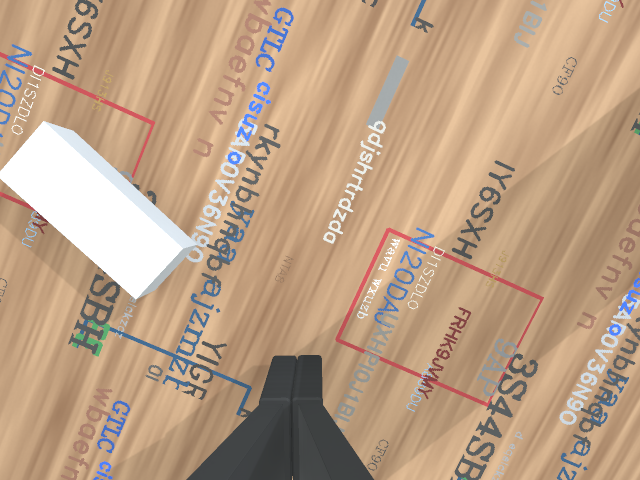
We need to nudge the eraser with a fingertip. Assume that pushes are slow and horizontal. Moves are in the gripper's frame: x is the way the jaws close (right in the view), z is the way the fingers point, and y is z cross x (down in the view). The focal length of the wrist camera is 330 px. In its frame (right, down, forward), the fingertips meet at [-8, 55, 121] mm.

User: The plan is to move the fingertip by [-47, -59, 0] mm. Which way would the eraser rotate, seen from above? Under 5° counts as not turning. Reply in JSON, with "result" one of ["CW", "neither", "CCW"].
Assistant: {"result": "CCW"}

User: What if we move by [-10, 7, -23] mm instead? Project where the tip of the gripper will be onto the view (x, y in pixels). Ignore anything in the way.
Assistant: [259, 453]
